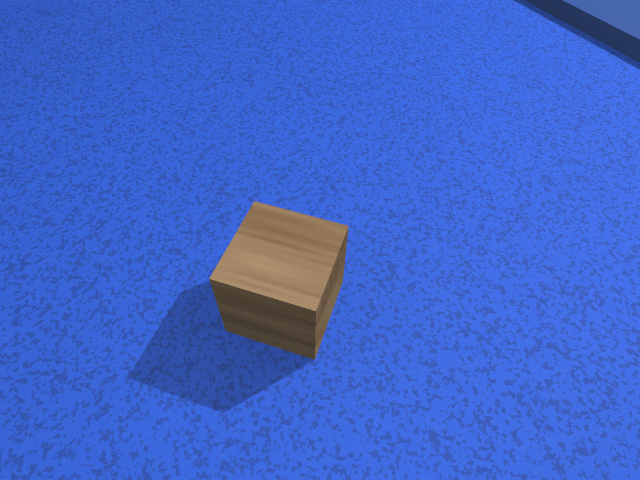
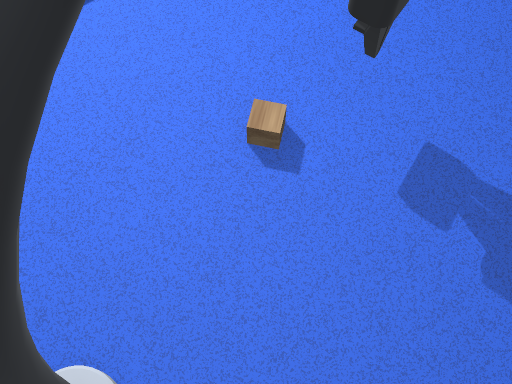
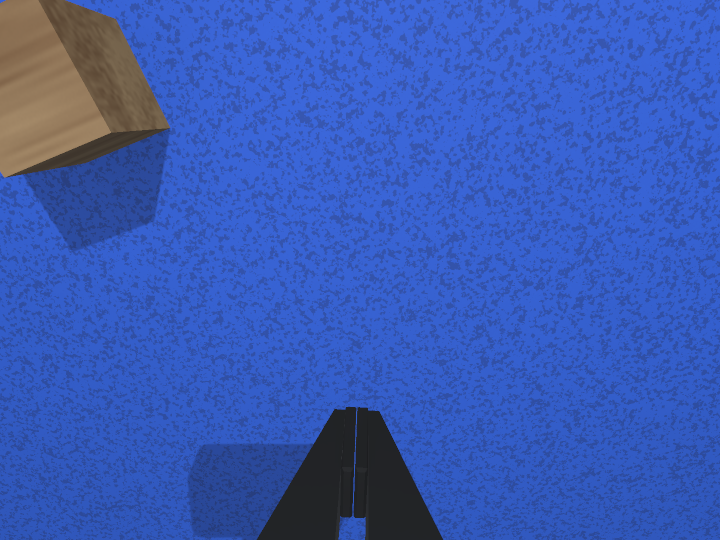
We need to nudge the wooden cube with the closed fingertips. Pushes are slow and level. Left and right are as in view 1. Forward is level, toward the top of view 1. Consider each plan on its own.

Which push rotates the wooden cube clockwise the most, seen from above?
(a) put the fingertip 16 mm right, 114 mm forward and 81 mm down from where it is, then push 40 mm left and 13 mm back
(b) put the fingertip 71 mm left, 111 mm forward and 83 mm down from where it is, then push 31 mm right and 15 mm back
(a)
